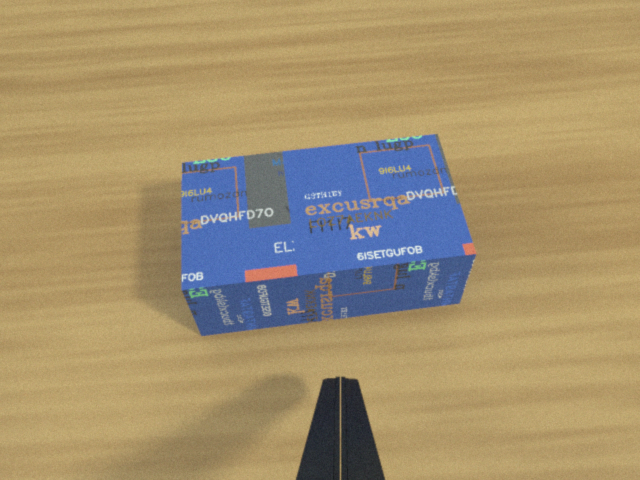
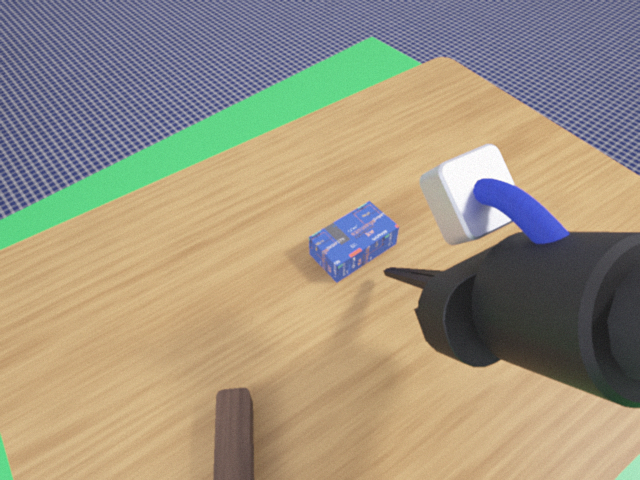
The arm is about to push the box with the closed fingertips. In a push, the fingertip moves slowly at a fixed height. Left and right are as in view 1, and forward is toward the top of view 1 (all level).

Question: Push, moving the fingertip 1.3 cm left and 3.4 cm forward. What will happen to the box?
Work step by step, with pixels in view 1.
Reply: The push goes from (340, 386) to (285, 253).
In view 1, it goes mostly up.
The center of mass is at (321, 233). Projected to the push's height, it's at (321, 225).
The push's line passes left of the center of mass.
Pushing up, left of the center of mass, turns it clockwise.
Answer: It slides, and turns clockwise by about 15° (seen from above).

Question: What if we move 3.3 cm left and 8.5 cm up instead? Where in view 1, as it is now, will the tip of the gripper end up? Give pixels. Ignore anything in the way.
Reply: (10, 79)

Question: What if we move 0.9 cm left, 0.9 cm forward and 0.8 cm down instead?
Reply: (299, 363)
